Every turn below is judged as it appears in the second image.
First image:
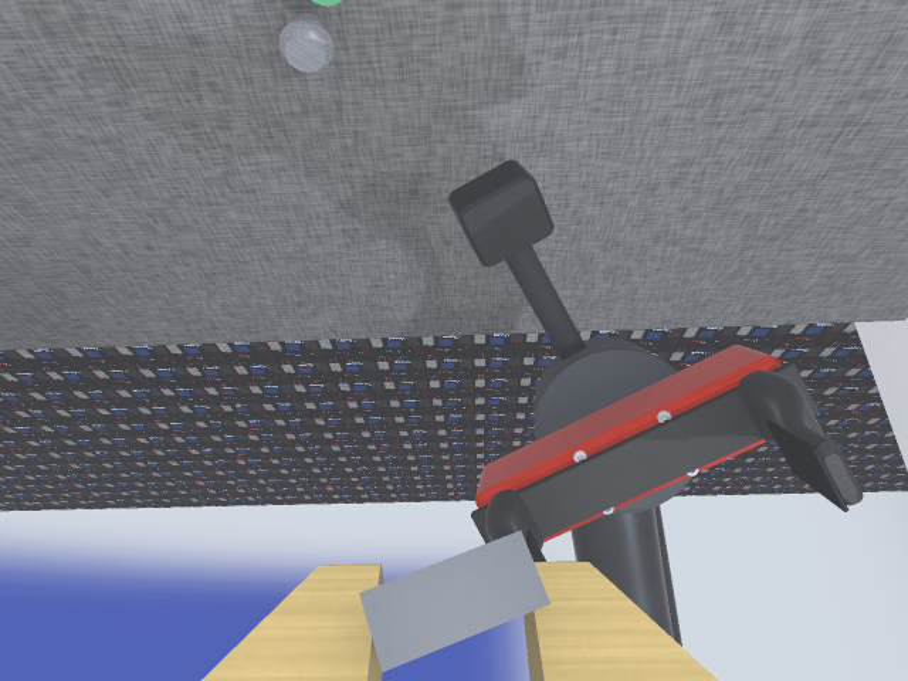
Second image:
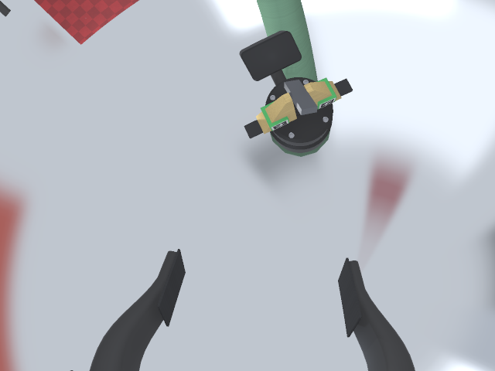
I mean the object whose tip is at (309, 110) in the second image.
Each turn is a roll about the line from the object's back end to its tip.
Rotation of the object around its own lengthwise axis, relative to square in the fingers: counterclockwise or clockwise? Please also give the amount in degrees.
Clockwise, 20°
